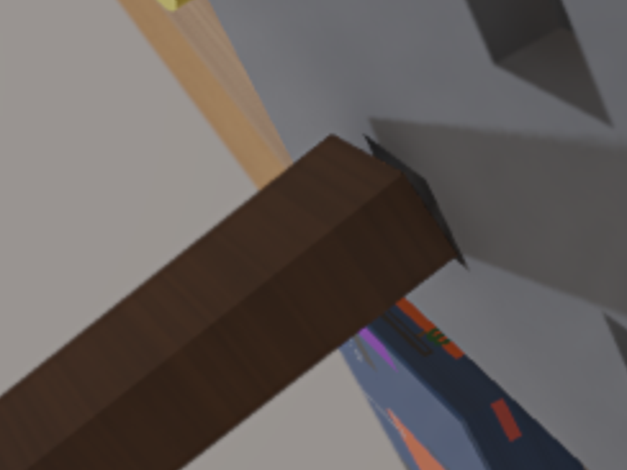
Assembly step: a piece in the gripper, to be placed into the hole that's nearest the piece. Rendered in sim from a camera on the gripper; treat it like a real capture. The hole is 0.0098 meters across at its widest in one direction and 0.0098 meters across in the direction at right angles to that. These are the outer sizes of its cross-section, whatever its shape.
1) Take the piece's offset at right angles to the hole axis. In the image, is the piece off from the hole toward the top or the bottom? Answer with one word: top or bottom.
top
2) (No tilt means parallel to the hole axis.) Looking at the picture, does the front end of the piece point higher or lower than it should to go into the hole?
higher
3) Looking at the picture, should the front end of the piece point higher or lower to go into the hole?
lower
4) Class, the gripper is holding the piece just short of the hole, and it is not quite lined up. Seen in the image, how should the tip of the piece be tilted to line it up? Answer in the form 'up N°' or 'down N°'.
down 9°
